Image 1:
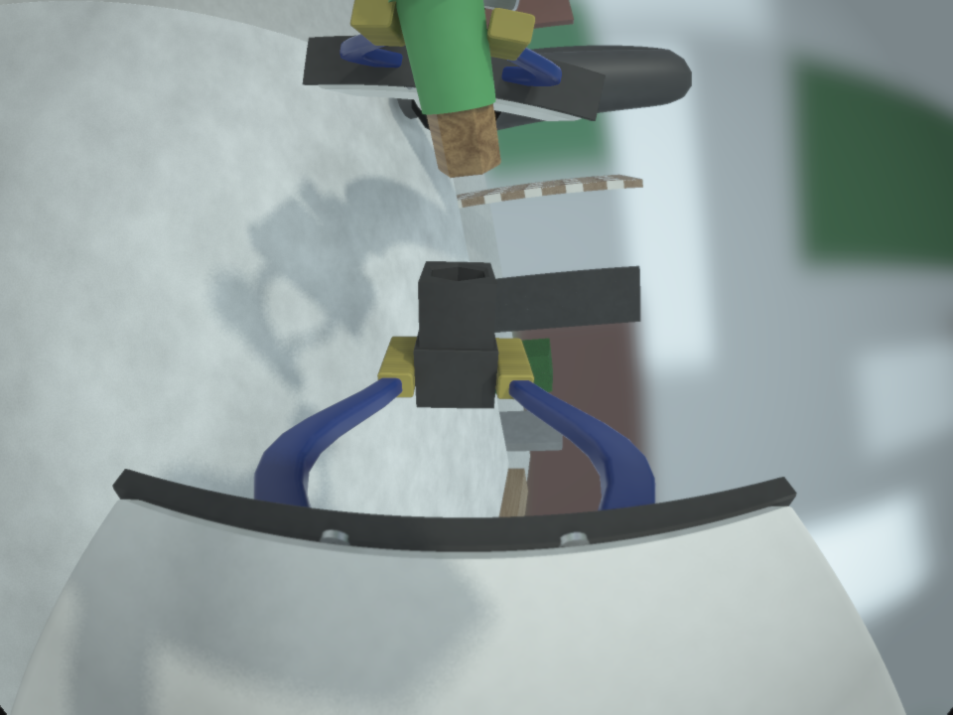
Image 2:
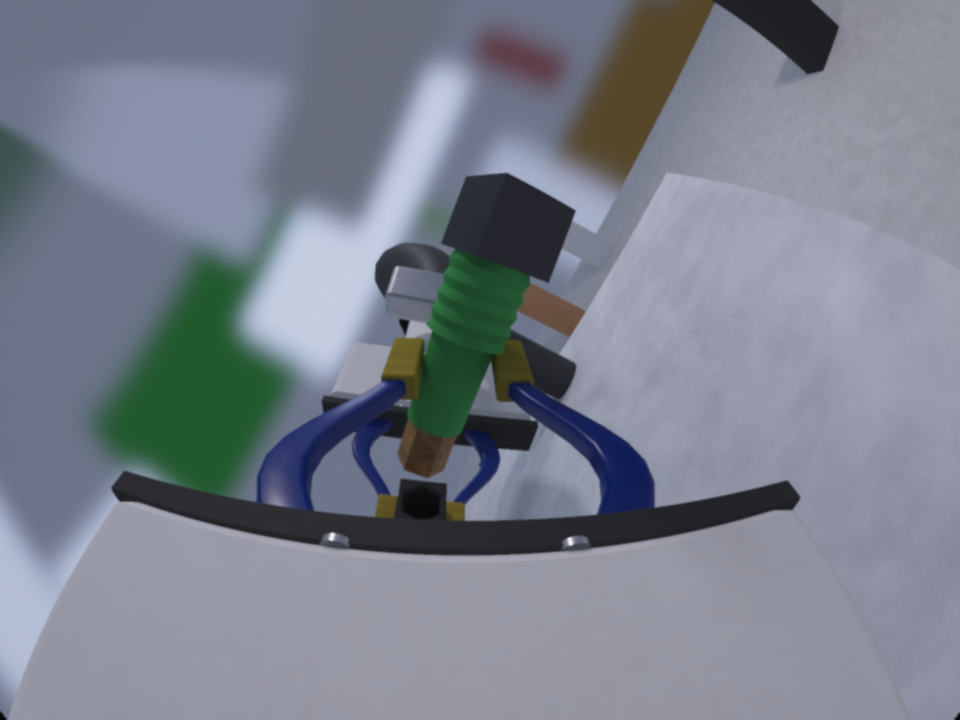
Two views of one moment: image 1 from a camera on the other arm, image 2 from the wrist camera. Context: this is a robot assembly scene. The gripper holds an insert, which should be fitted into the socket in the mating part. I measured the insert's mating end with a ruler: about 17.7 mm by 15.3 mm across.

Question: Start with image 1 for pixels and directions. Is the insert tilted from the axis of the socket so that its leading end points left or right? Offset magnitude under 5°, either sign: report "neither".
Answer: Right

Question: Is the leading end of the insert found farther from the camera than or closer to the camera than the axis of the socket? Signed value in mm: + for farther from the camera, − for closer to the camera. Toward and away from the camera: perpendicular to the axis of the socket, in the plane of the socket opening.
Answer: 2

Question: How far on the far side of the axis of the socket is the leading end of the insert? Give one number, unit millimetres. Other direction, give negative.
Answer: 2

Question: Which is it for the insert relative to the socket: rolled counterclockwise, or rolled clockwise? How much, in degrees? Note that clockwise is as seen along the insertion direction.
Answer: 21° counterclockwise

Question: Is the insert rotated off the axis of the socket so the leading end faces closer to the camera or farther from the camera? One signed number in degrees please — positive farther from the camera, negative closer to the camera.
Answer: 19
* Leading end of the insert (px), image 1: [469, 167]
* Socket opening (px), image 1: [457, 271]
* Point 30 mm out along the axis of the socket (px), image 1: [461, 167]
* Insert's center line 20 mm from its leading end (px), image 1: [457, 99]
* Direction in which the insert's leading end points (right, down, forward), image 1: [0.14, 0.68, 0.71]
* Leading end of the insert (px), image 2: [419, 463]
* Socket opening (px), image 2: [421, 502]
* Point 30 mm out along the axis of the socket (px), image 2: [426, 459]
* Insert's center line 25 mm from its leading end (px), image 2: [440, 403]
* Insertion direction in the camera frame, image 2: [-0.17, 0.82, 0.55]
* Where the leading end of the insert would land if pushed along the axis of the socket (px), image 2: [416, 506]
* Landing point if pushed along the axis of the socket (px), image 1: [465, 269]

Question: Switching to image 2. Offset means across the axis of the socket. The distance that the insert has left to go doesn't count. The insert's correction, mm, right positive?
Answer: 2 mm
